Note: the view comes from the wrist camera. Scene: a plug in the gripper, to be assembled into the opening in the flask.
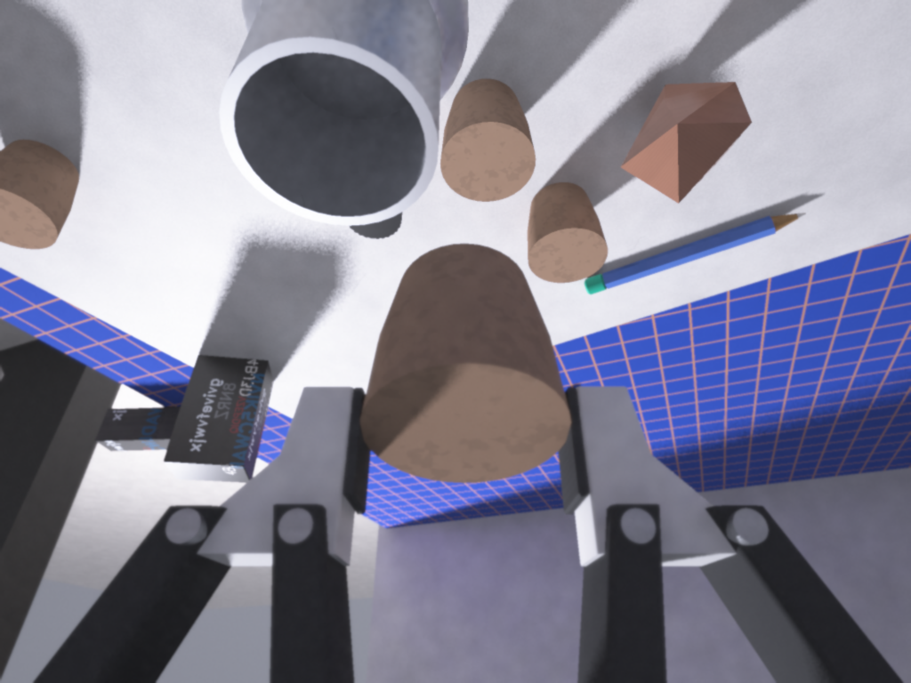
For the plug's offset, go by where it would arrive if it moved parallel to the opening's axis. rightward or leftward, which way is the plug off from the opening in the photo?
rightward

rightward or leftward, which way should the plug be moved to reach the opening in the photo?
leftward

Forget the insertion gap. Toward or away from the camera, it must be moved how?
Toward the camera

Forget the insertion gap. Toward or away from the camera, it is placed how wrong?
Too far away from the camera

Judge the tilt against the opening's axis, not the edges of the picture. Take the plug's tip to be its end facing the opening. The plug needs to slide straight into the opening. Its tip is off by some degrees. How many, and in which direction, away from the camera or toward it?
9 degrees, away from the camera.
